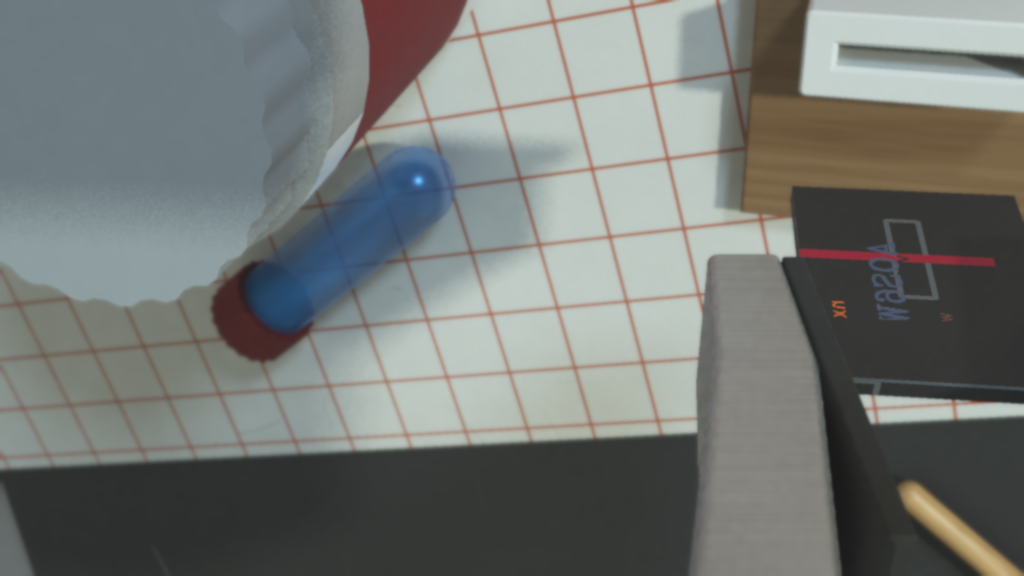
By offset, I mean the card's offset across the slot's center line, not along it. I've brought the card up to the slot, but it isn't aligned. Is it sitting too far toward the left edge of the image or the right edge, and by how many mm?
The left edge, 3 mm

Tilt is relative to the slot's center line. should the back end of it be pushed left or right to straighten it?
left

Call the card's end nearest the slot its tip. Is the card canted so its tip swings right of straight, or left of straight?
Left

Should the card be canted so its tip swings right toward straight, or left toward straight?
Right

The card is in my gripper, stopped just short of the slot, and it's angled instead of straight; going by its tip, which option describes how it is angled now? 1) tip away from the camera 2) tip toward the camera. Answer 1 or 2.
2

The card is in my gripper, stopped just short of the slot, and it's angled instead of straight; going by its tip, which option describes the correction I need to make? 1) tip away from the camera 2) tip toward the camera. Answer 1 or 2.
1

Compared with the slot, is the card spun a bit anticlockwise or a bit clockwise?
clockwise
